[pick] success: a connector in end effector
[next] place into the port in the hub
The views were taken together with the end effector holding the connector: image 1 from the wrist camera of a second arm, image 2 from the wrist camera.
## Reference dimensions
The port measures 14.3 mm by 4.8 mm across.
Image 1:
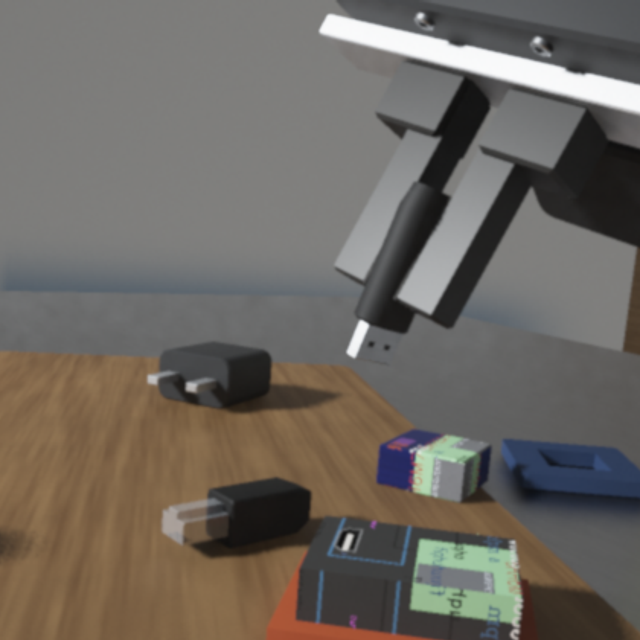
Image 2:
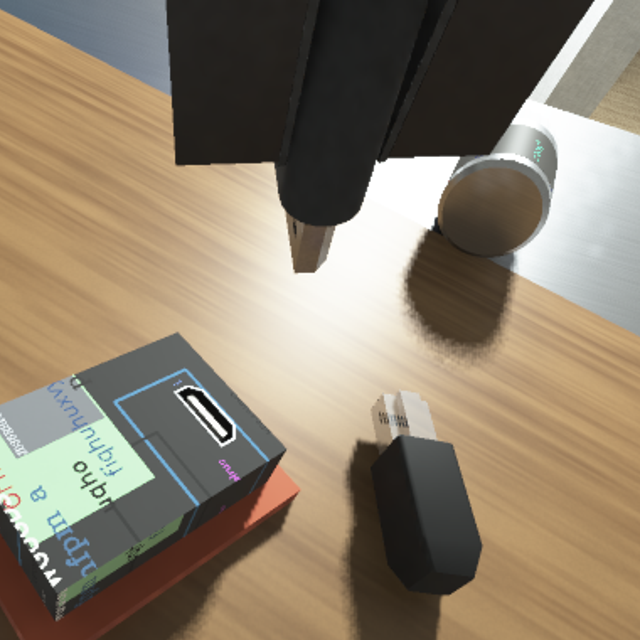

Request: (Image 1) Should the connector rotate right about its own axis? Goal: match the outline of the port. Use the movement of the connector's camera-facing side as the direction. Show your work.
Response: Across its tip, its midline runs from [359, 354] to [372, 361]
Matched to the port, that would run from [357, 354] to [374, 361]
So it's rolled about 35° left
Answer: Yes
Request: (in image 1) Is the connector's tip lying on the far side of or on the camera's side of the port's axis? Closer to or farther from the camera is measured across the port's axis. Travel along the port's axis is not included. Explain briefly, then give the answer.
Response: Image 1: tip at [366, 358], port at [347, 539]
Image 2: tip at [304, 232], port at [208, 413]
Let g be the gap along the axis, d the offset away from image 1's camera, and s the offset to the right in image 1
s ≈ 0.7 mm
In image 1 it looks 43.9 mm out along the axis: 0.93 g + 0.37 d = 43.9
In image 2 it looks 3.5 mm across the axis (right is positive): 0.88 d - 0.47 s = 3.5
Solving: g = 45.5 mm, d = 4.4 mm
Answer: Far side
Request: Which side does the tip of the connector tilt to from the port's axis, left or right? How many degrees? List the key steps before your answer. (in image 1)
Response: Tip at [366, 358]
30 mm back along its center line: [414, 244]
If it were straight, that would be at [376, 235]
The difference has a component of 38.1 px right
At about 4.17 px/mm, that's 38.1 / 4.17 = 9.1 mm
Its upper end leans asin(9.1 / 30) = 18° that way, so its tip points left
Answer: Left, 18°
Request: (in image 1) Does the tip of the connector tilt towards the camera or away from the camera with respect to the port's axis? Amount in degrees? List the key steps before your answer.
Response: If it were straight, the connector would be seen about 80° from end-on
It's seen about 80° from end-on
Its upper end leans 80 - 80 = 0°
Answer: 0°
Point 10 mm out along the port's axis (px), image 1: [351, 501]
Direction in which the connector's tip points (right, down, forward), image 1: [-0.38, 0.91, 0.18]
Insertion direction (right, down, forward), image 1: [-0.08, 0.98, 0.18]
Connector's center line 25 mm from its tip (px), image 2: [345, 44]
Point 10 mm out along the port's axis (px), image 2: [220, 380]
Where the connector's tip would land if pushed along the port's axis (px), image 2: [221, 428]
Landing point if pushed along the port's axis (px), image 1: [351, 533]
